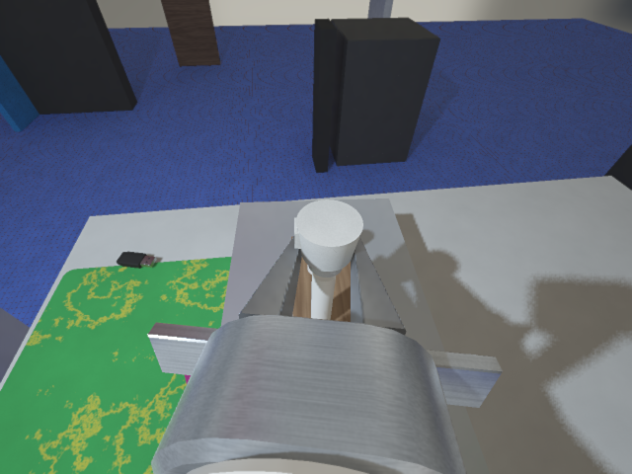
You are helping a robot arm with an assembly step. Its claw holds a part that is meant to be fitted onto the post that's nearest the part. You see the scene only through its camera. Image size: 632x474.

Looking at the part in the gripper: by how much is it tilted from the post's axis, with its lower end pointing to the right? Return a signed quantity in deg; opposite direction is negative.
-1

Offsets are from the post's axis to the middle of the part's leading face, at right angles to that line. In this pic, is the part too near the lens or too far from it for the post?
Too near

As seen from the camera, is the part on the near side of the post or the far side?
near
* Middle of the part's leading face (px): (325, 263)
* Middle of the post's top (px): (324, 271)
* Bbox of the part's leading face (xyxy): [307, 249, 343, 277]
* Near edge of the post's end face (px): (323, 281)
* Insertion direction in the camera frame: [-0.01, 0.68, 0.73]
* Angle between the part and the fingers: 76°
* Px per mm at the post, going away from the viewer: 1.4
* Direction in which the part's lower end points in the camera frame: [-0.02, 0.68, 0.73]
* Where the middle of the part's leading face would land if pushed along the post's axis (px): (324, 279)
